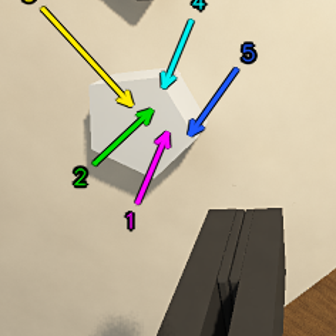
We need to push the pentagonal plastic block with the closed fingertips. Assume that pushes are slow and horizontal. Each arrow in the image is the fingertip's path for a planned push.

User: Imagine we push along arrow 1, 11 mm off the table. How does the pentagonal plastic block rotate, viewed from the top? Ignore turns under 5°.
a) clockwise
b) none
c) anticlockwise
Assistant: c
